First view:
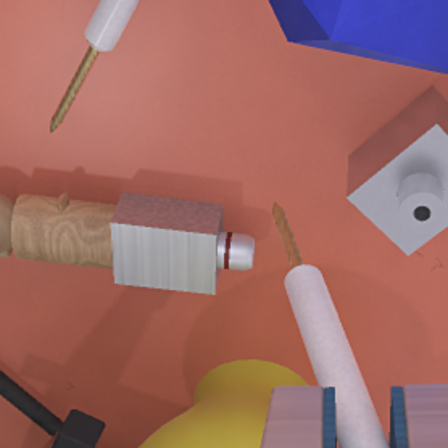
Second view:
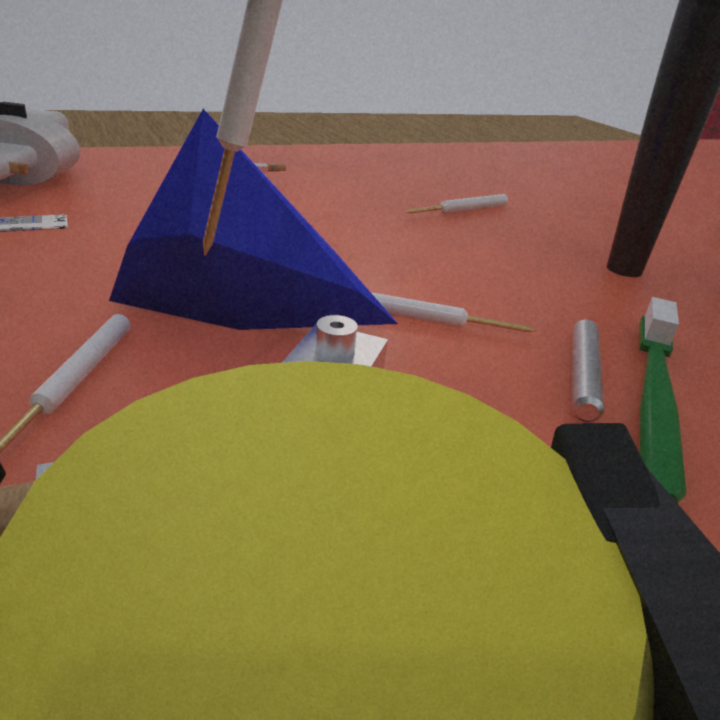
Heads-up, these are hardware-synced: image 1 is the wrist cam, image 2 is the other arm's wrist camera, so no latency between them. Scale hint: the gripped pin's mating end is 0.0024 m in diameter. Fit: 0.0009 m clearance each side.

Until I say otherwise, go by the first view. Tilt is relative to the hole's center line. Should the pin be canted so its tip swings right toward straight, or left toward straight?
Right
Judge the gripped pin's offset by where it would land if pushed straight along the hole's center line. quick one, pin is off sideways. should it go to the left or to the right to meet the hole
to the right
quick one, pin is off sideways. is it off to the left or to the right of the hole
to the left
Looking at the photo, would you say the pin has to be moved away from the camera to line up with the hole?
Yes
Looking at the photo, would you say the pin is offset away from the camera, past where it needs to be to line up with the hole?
No
